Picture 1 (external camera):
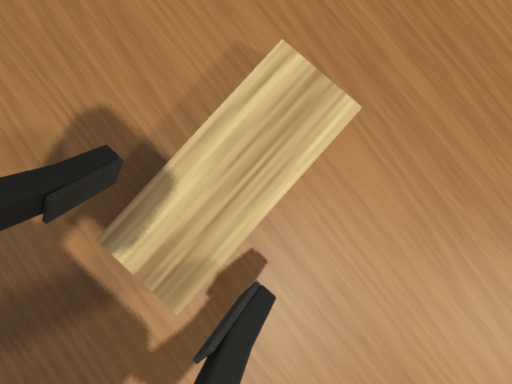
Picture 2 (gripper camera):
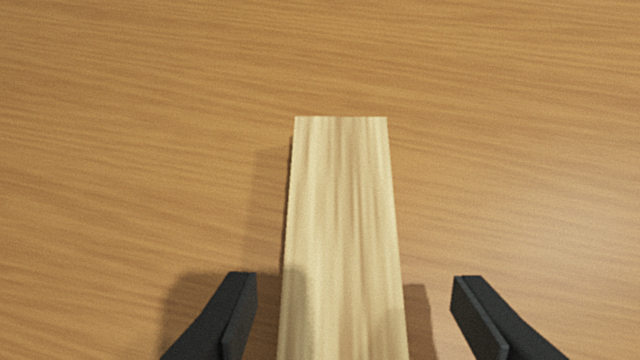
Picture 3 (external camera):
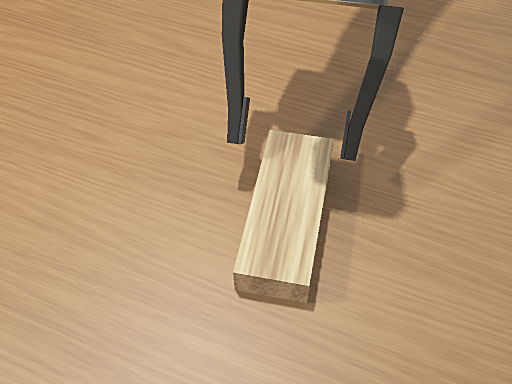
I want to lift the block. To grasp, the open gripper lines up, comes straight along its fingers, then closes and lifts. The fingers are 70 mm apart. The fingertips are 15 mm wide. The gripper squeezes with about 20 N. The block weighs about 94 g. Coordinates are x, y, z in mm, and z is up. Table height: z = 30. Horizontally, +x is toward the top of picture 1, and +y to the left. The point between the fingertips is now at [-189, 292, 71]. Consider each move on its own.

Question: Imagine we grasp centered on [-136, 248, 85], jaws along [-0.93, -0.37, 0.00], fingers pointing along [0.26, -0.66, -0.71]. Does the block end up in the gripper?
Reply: No.

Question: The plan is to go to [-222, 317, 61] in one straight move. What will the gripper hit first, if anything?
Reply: Nothing

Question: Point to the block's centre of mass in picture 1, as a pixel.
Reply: [233, 176]

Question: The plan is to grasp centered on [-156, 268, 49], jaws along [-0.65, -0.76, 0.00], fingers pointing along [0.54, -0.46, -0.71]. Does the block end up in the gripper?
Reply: Yes.

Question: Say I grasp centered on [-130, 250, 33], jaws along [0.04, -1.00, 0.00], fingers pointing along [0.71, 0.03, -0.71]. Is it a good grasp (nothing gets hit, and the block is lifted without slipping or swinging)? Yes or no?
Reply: No

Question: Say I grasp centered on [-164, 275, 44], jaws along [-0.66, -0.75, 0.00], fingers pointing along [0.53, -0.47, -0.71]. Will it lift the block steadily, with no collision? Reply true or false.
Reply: true

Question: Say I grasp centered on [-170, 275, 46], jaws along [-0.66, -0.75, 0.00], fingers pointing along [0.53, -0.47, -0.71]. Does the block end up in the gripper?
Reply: Yes.

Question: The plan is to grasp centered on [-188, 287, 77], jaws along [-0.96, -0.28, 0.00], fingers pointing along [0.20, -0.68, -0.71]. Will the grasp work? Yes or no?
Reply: No

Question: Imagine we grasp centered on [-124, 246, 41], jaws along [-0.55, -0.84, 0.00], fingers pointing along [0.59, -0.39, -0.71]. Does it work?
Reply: Yes

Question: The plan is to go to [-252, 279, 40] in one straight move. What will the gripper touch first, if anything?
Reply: The block

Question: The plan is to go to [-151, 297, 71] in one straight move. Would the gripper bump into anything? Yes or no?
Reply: No

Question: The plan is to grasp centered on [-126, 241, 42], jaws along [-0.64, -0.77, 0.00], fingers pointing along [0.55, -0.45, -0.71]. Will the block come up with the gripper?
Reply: Yes

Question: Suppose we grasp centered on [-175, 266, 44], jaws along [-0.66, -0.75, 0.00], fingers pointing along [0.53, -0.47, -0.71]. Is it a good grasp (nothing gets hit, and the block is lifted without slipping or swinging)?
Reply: No

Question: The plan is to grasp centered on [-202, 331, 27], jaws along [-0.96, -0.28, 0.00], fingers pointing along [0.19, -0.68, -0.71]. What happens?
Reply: A finger hits the table on the way in.
